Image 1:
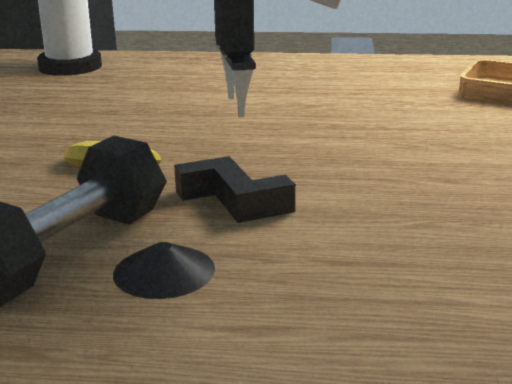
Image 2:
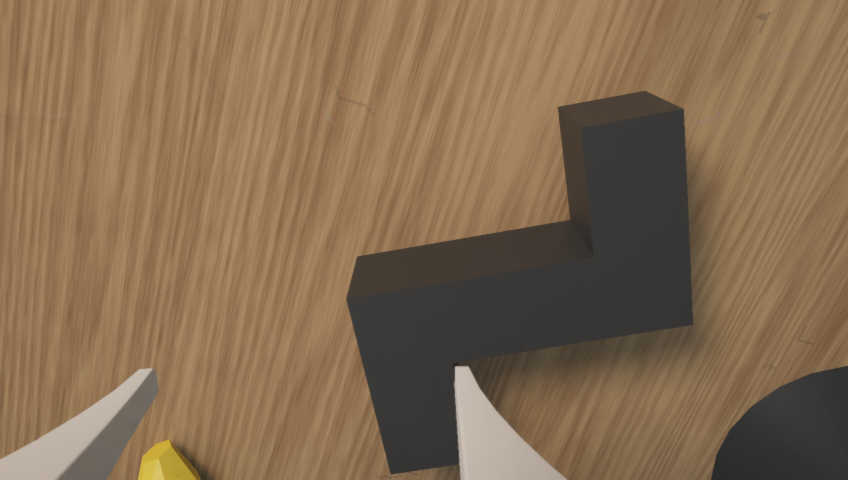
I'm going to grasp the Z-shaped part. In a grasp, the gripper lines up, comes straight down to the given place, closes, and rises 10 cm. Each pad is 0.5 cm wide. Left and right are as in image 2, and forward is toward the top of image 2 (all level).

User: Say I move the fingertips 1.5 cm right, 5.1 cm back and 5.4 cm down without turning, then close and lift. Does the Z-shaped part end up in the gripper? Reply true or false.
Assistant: true
